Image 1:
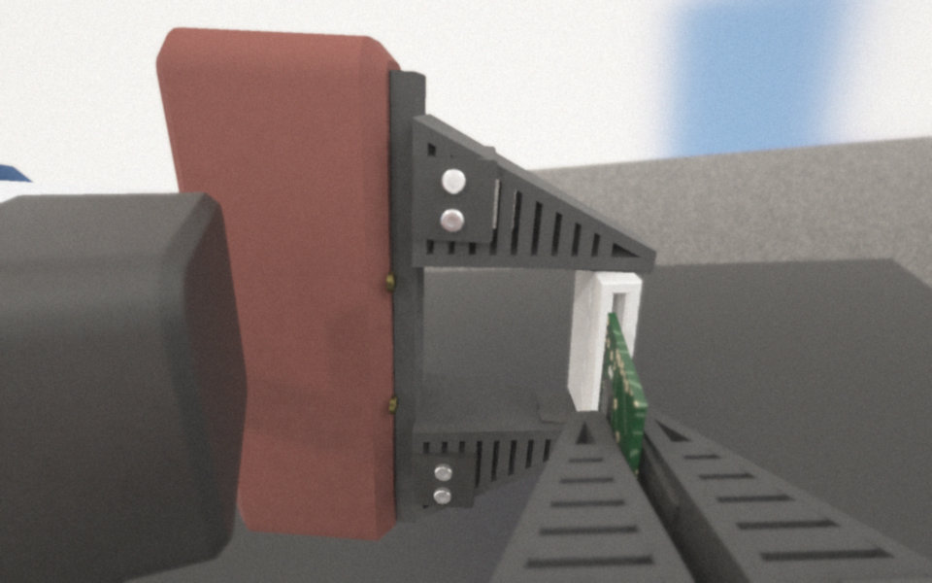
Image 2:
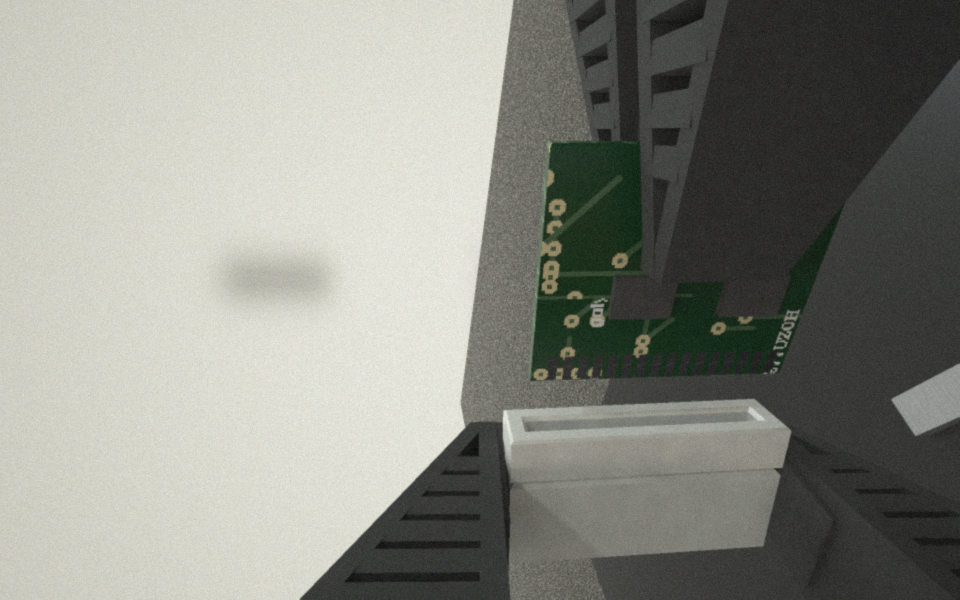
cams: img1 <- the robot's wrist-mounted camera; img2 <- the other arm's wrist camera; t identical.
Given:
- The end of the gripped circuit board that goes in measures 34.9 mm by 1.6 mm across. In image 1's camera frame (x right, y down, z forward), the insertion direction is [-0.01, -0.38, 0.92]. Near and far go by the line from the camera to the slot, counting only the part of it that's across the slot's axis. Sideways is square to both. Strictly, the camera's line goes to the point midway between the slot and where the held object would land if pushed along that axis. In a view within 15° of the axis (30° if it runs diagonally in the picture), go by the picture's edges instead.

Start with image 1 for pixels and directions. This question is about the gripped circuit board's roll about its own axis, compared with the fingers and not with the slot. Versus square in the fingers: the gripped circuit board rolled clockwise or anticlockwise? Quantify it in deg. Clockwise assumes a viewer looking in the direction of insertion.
0 degrees

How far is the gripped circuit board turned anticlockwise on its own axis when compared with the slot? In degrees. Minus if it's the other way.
0

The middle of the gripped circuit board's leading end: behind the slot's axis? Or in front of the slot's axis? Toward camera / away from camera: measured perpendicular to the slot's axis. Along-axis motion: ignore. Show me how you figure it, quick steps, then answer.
Image 1: leading end at [603, 385], slot at [612, 365]
Image 2: leading end at [654, 374], slot at [642, 418]
Let g be the gap along the axis, d the offset away from image 1's camera, and s the offset to the right in image 1
s ≈ -3.9 mm
In image 1 it looks 2.8 mm out along the axis: 0.58 g + 0.81 d + 0.02 s = 2.8
In image 2 it looks 6.1 mm out along the axis: 0.85 g + 0.42 d + 0.3 s = 6.1
Solving: g = 10.5 mm, d = -4.0 mm
So: In front

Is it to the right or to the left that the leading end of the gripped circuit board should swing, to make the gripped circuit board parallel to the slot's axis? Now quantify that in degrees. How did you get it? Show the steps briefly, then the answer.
Leading end at [603, 385]
10 mm back along its center line: [610, 414]
If it were straight, that would be at [618, 414]
The difference has a component of 7.4 px to the left
At about 5.18 px/mm, that's 7.4 / 5.18 = 1.4 mm
Its tail end leans asin(1.4 / 10) = 8° that way, so its leading end points to the right
So: Left, 8 degrees
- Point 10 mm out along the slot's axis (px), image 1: [626, 389]
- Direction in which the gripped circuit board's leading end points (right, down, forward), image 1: [0.14, -0.39, 0.91]
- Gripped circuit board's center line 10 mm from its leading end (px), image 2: [669, 311]
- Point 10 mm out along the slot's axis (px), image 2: [649, 360]
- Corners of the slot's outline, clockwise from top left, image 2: [525, 418], [748, 408], [759, 418], [528, 429]
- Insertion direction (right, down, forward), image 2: [0.00, 0.94, 0.33]
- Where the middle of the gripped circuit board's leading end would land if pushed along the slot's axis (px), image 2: [646, 439]
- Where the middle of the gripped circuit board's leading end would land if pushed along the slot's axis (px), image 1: [590, 360]
